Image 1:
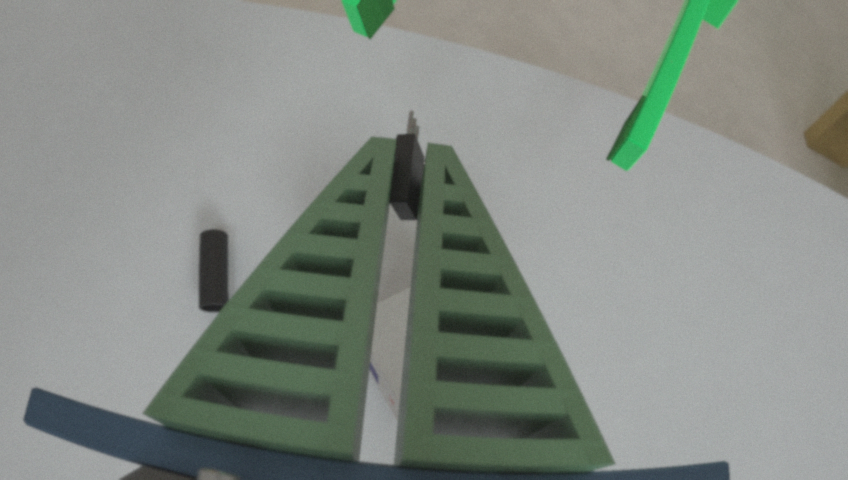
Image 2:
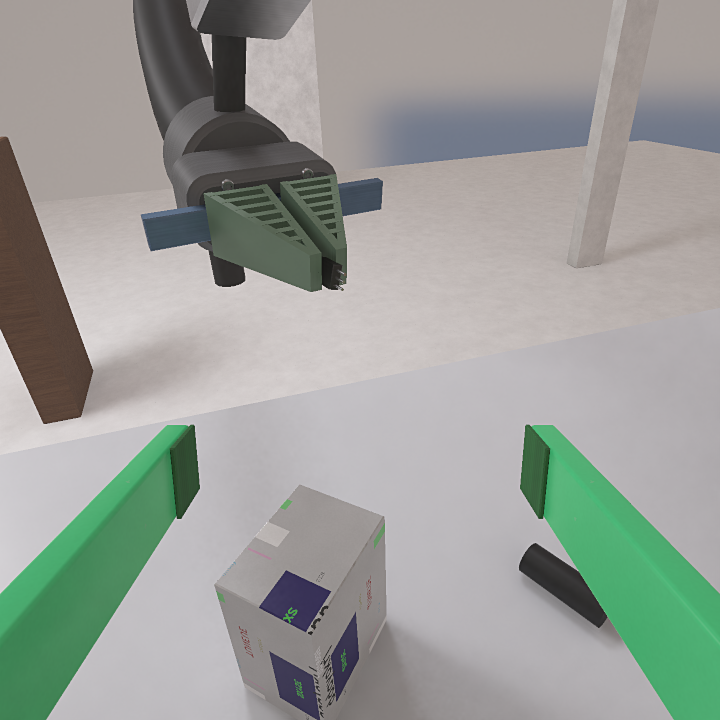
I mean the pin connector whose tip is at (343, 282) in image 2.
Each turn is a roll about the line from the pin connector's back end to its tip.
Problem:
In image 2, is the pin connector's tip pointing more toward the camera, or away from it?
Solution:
toward

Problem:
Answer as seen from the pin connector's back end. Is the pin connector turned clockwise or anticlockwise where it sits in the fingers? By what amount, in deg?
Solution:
17 deg anticlockwise
